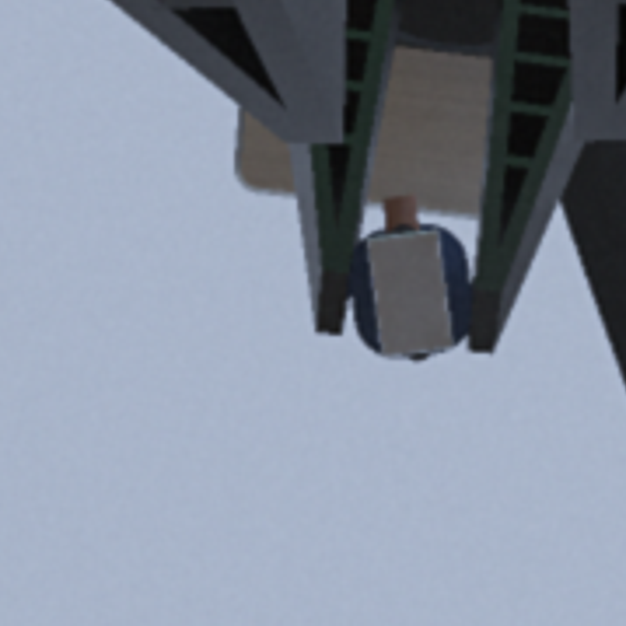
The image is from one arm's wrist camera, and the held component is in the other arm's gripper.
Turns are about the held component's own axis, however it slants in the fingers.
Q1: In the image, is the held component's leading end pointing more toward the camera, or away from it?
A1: Toward
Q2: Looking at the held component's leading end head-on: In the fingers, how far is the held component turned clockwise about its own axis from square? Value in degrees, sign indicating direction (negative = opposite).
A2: -15
